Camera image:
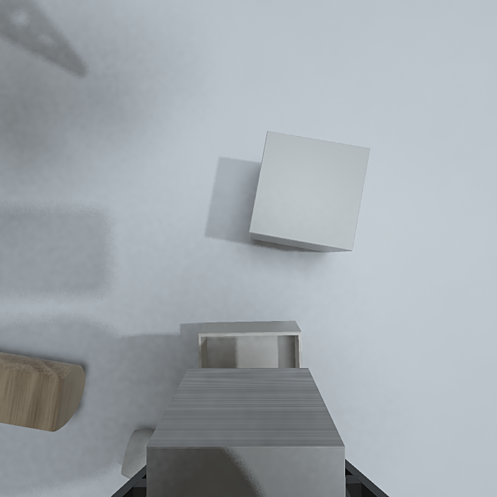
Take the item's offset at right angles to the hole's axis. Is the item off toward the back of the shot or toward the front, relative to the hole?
Toward the back
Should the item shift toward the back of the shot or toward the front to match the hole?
Toward the front
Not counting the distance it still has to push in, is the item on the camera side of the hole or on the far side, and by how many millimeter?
On the far side, 1 mm.
